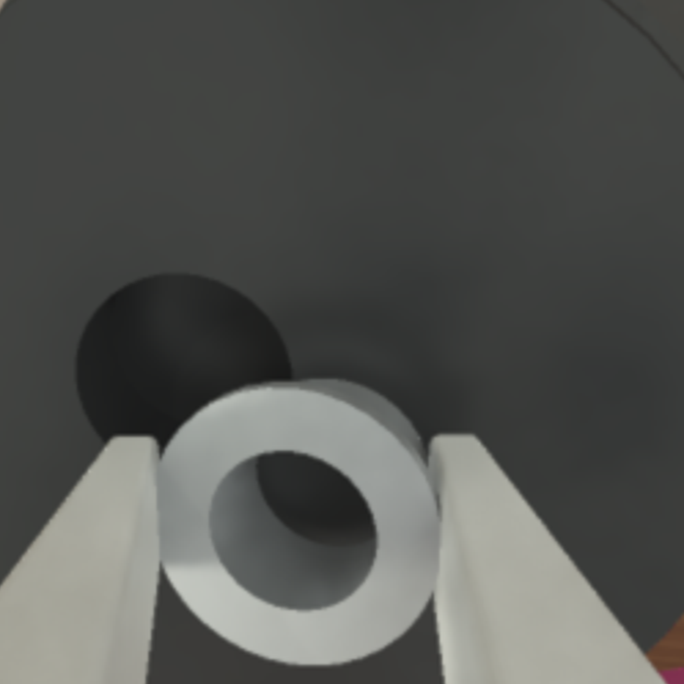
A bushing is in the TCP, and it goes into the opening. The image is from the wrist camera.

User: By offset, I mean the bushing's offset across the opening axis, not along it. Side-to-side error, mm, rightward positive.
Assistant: 20.3 mm

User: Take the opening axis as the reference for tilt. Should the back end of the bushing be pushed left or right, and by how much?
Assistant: Right, 11°

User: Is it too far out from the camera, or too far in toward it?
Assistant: Too far out from the camera, 4.0 mm.

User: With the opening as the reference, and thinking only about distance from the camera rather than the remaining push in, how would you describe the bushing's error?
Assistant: Further from the camera than the target

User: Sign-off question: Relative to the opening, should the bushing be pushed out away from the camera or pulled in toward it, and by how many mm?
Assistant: In toward the camera, 4.0 mm
